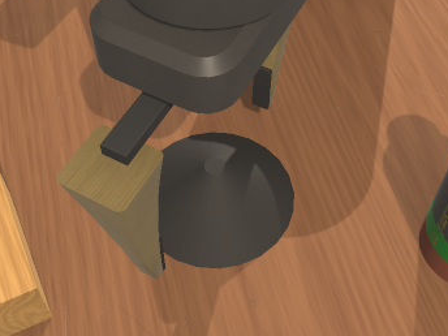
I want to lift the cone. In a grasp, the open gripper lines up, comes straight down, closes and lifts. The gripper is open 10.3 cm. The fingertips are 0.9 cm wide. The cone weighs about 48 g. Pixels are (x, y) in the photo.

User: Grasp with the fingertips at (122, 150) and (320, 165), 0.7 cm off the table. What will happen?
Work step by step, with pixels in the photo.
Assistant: Way in: clear.
The fingers overlap it by 1.3 cm from their tips.
They meet a corner or a slope.
That's too steep for friction to hold.
Answer: It slips out of the fingers as they lift.
